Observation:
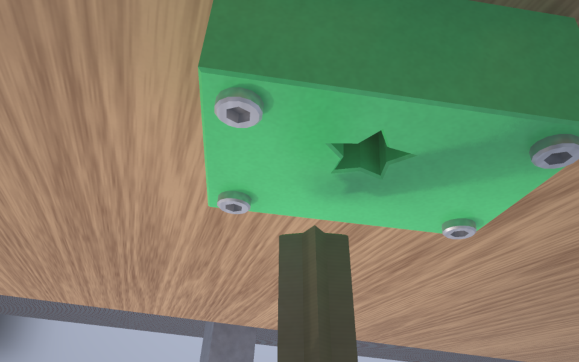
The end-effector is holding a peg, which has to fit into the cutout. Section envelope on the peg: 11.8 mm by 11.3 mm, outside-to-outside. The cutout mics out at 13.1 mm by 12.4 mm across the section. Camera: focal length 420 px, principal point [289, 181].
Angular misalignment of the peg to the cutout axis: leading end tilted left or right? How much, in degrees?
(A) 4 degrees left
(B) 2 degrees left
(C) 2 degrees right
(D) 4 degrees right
A

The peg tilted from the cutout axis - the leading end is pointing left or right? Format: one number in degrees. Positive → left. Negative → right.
+4

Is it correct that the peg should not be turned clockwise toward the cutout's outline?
No

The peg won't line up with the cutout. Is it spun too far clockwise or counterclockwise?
It's spun 8° too far counterclockwise.

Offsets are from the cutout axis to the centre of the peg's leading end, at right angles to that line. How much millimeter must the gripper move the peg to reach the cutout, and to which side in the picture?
9 mm to the right

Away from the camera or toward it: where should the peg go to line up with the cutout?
Toward it

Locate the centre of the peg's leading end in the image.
[313, 238]

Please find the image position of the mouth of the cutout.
[367, 157]

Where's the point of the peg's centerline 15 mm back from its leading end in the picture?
[315, 327]

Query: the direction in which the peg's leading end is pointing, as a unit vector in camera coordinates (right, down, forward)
[0.00, -0.86, 0.51]

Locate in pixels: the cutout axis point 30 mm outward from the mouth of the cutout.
[374, 360]

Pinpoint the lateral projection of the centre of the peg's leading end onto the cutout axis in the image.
[369, 209]

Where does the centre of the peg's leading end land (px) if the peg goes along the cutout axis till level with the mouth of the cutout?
[314, 191]

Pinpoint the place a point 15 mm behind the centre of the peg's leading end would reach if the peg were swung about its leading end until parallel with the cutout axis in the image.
[309, 327]
